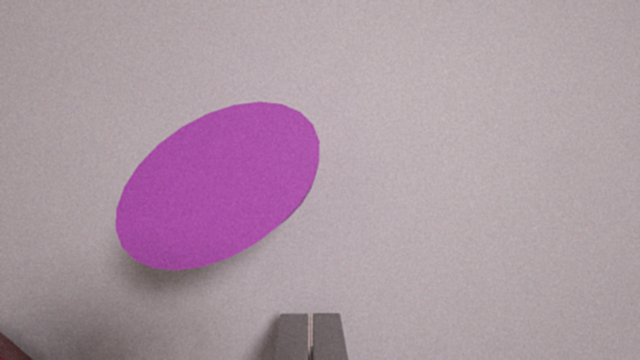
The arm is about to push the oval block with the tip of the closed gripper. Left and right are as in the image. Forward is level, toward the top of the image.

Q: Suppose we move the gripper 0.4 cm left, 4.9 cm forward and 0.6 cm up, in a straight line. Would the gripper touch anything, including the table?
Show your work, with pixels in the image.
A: Path of the gripper's tip: (310, 326) to (298, 187)
Height above the table: 0.4 cm to 1.0 cm
After 3.0 cm, a finger hits the oval block at (273, 229).
Answer: Yes
